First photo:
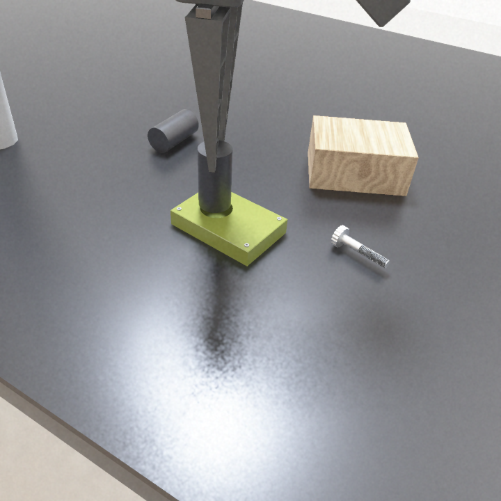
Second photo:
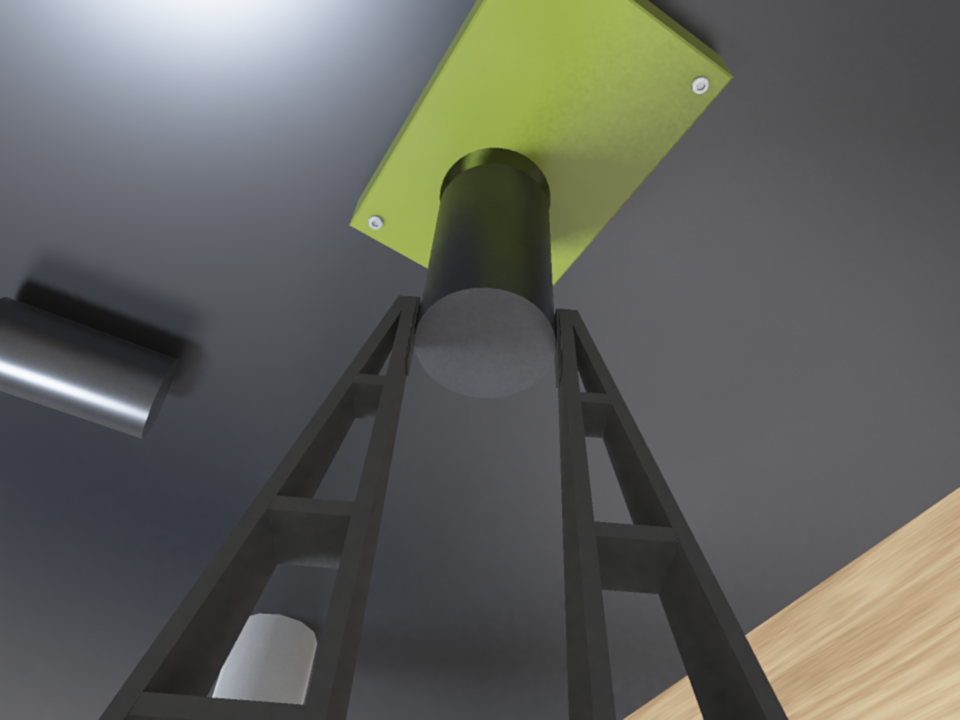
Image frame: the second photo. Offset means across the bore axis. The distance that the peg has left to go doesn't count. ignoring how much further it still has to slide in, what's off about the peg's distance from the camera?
it's too far
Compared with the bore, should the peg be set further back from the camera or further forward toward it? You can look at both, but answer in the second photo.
Further forward
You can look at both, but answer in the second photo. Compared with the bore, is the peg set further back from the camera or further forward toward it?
Further back
